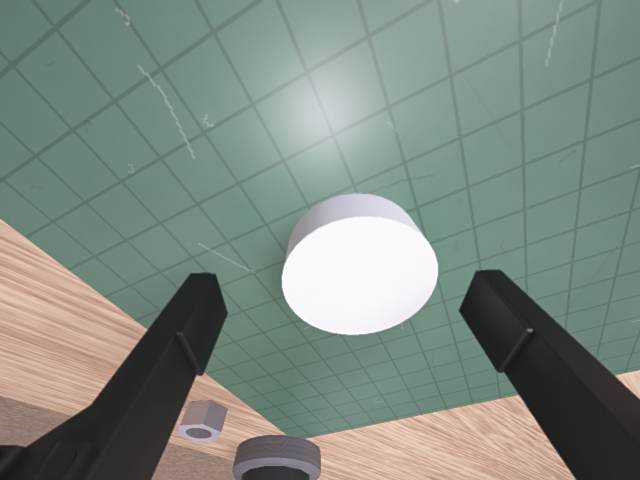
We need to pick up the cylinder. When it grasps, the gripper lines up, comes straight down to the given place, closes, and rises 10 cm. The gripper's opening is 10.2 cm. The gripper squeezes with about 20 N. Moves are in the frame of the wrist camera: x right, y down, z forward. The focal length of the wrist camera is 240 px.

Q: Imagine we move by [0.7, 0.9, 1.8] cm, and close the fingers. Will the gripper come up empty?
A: No.
